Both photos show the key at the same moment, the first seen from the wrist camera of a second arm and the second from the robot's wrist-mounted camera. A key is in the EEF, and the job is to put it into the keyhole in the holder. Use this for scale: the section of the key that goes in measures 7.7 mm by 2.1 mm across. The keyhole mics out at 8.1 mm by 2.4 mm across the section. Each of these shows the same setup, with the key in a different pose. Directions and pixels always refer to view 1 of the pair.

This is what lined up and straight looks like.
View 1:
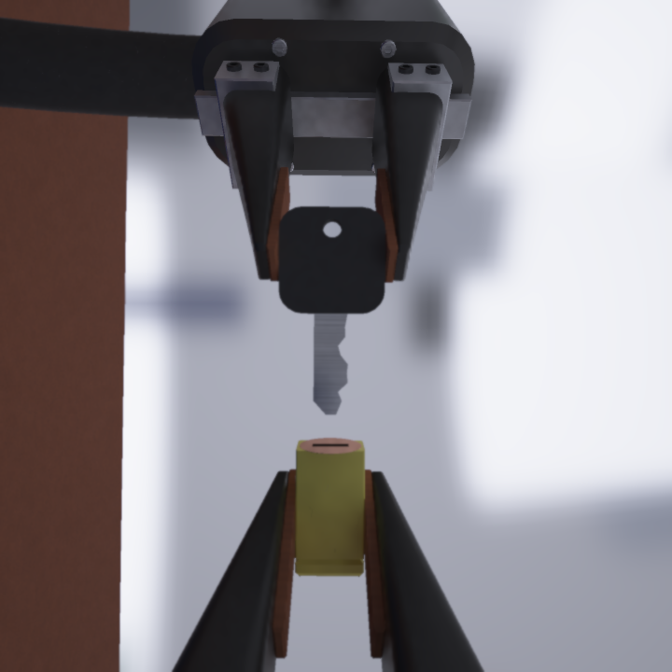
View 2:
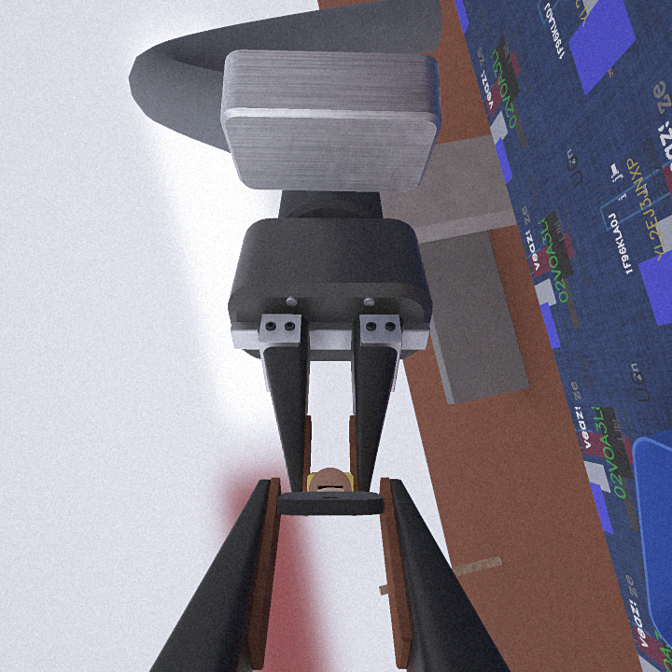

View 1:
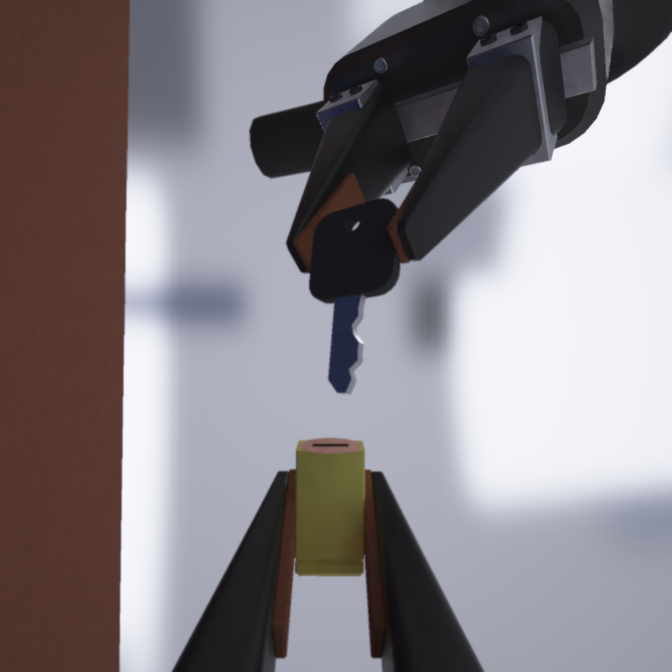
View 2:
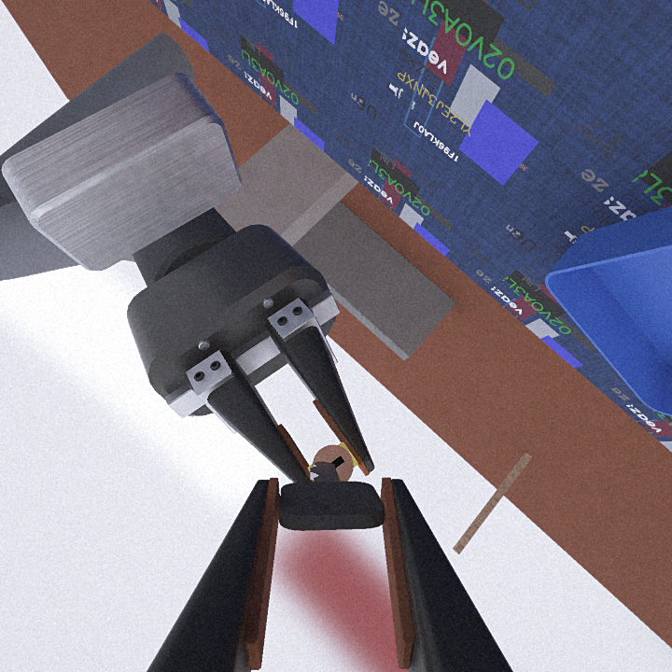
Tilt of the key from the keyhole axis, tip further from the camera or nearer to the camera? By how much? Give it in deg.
nearer, 16.6 degrees

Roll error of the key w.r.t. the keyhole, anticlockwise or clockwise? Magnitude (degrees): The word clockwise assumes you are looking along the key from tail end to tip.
clockwise, 35.4 degrees

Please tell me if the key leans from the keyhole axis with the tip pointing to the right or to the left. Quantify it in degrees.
left, 3.7 degrees

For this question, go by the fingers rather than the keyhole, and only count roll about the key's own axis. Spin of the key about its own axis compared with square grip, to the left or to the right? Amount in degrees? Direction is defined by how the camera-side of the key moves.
left, 0.5 degrees

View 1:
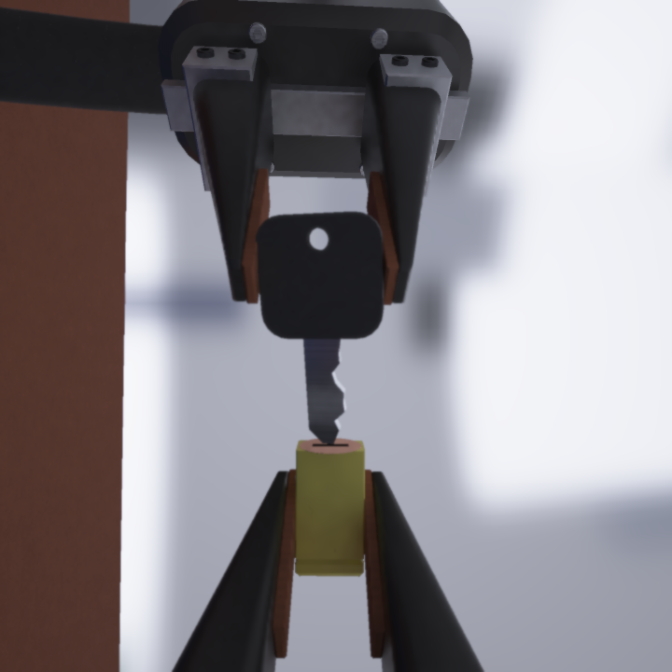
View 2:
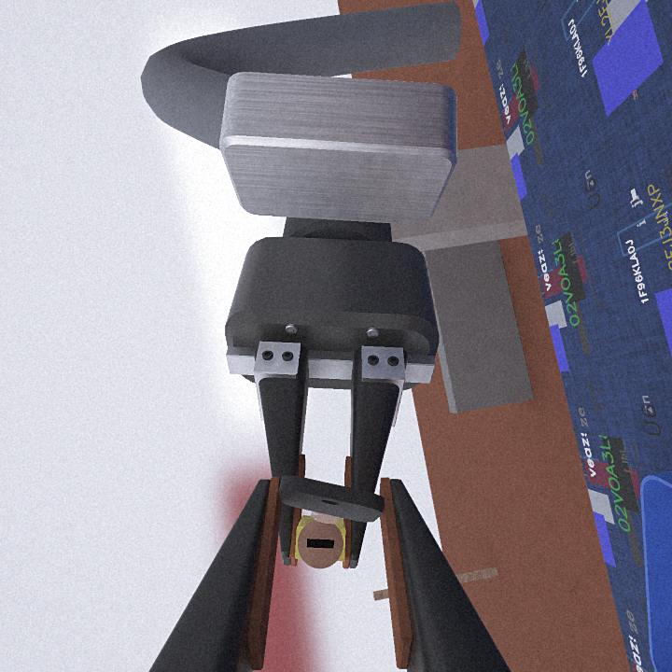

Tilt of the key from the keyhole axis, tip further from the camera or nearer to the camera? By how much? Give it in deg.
further, 13.9 degrees

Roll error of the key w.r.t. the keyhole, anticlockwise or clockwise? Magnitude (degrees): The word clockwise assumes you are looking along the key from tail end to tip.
clockwise, 9.3 degrees

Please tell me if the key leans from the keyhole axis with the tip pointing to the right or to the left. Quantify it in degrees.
right, 3.1 degrees

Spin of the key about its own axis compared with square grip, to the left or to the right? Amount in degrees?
left, 11.5 degrees

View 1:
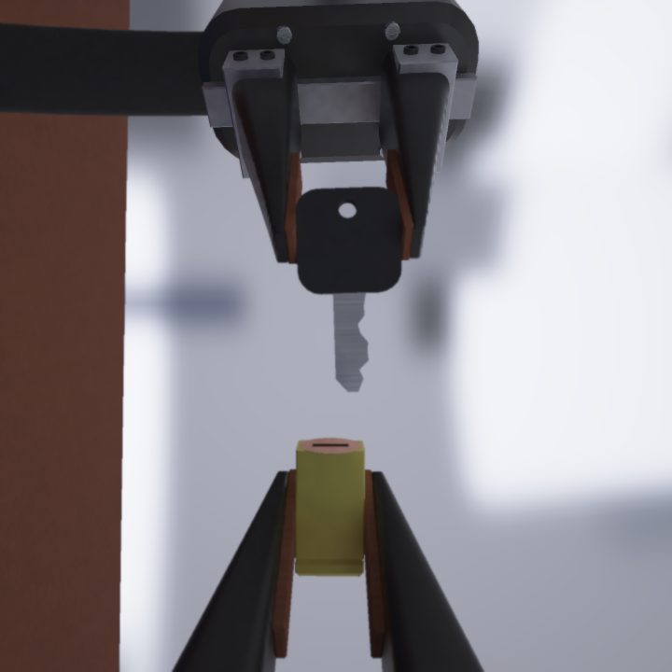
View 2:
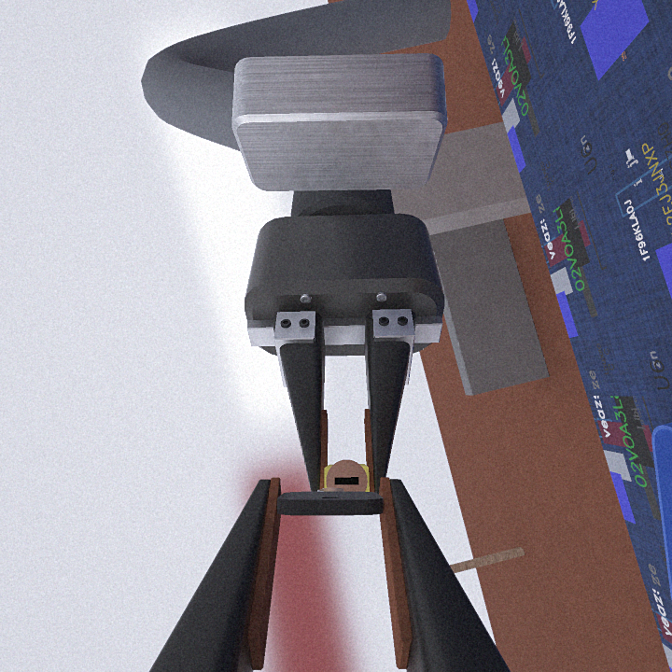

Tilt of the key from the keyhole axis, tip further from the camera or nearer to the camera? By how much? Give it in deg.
further, 0.8 degrees

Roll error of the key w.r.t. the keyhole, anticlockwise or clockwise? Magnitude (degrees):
clockwise, 0.8 degrees

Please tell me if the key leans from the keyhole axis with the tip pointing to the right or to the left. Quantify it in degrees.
right, 2.3 degrees

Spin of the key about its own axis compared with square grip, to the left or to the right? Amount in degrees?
0.0 degrees

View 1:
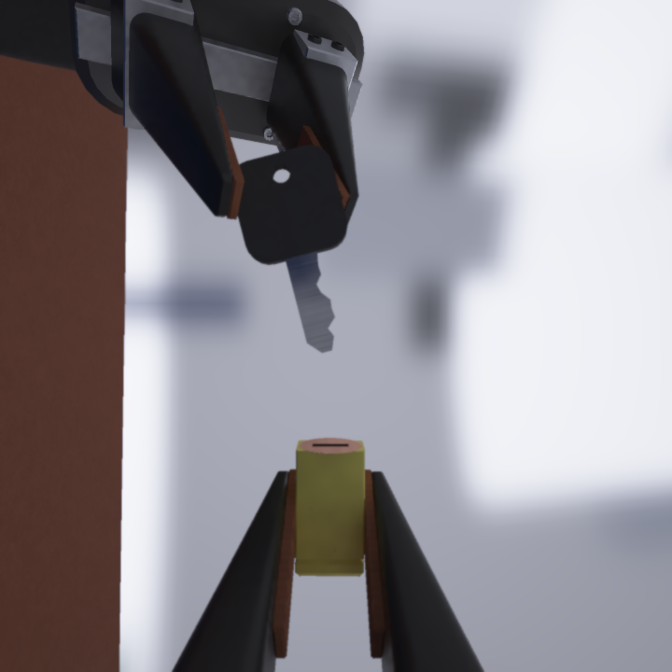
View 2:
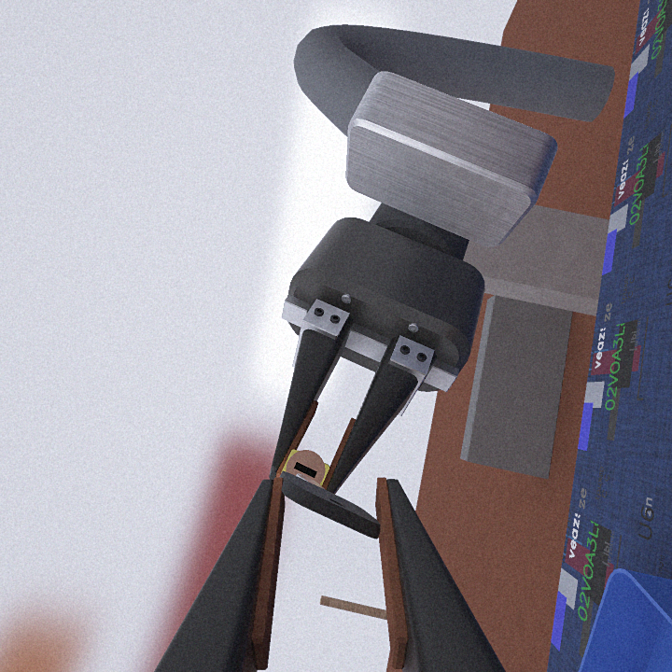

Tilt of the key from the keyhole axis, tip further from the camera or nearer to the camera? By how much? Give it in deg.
nearer, 0.8 degrees

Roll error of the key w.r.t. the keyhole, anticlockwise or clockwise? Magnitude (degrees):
clockwise, 0.7 degrees

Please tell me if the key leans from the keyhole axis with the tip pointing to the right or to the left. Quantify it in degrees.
right, 15.0 degrees

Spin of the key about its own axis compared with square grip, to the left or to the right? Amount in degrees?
left, 26.1 degrees

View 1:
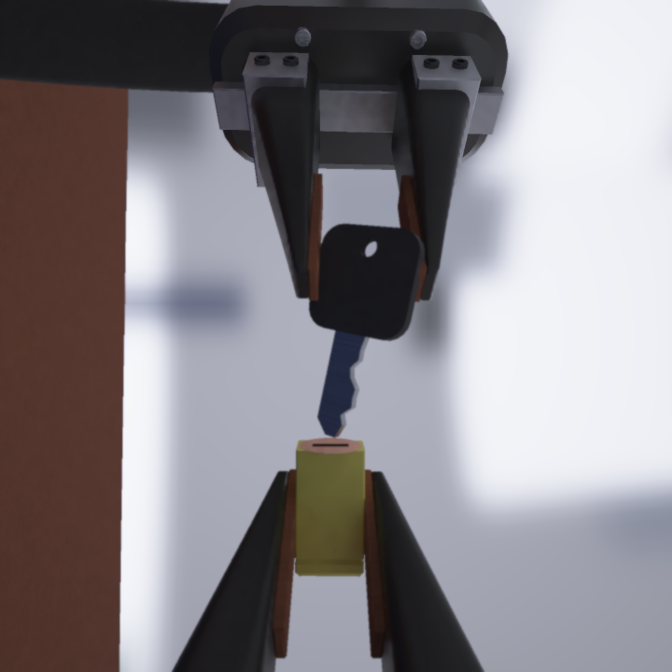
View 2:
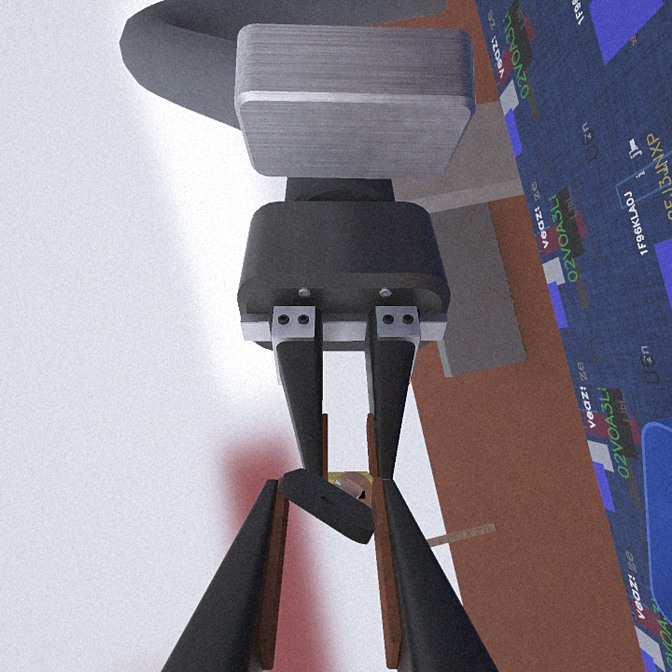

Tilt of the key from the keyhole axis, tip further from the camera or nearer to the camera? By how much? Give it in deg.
further, 0.1 degrees

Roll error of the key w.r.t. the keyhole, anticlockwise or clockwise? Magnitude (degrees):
clockwise, 29.6 degrees

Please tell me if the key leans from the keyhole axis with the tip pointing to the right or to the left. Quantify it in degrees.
left, 11.3 degrees

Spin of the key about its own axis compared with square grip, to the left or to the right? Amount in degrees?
left, 29.3 degrees
